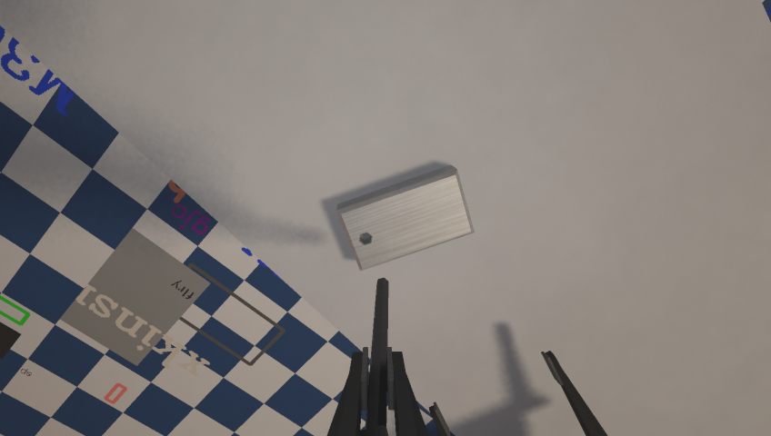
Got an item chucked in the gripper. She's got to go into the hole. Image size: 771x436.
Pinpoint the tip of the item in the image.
[382, 282]
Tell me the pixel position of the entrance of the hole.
[365, 238]
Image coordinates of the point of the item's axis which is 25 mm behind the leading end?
[381, 312]
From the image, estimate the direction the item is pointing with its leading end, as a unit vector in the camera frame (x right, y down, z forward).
[0.03, -0.31, 0.95]
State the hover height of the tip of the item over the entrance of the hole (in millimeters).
29
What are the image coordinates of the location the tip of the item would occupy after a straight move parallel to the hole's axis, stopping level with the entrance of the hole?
[379, 257]
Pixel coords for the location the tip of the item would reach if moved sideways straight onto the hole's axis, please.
[367, 261]
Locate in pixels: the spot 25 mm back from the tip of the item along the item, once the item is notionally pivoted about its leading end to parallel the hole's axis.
[386, 312]
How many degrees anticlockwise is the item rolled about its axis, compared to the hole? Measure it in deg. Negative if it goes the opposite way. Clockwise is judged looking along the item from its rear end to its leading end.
0
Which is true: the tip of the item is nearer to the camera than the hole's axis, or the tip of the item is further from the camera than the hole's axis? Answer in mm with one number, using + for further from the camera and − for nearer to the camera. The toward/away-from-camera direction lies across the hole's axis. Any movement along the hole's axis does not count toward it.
+11
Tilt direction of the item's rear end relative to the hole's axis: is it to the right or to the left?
Left
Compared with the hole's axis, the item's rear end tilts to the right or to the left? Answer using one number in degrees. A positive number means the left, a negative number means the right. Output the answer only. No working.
+5
